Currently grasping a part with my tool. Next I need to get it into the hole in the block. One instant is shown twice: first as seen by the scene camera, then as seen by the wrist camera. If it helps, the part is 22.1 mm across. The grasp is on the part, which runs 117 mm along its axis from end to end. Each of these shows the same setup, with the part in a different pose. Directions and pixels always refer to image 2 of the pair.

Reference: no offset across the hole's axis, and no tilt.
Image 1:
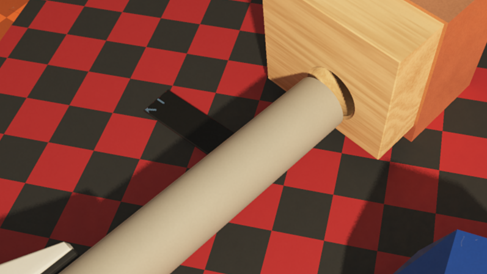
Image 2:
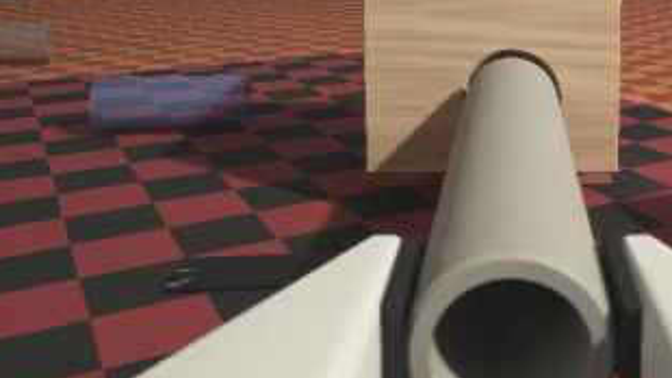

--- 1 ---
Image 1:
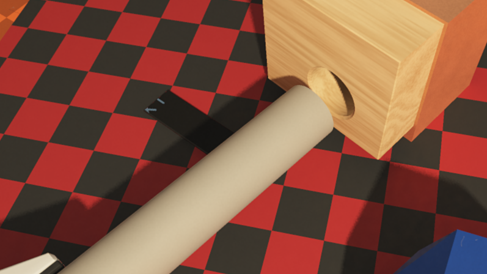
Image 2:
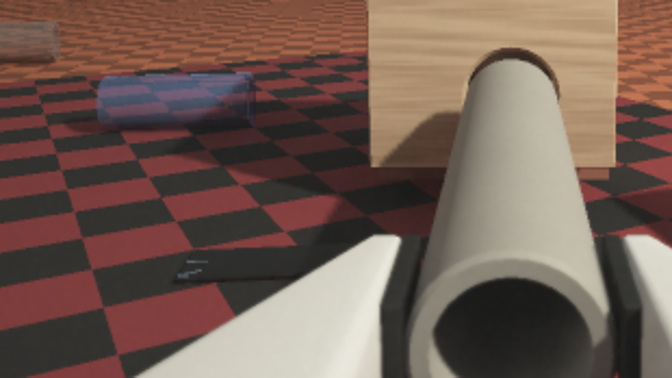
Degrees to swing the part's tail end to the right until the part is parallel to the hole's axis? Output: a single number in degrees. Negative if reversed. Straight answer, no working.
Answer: 0

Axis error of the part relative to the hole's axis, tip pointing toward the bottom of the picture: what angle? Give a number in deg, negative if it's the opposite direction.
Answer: 0

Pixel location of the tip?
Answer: x=511, y=105

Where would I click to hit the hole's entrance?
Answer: x=511, y=95

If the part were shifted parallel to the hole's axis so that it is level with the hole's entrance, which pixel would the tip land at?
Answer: x=511, y=95
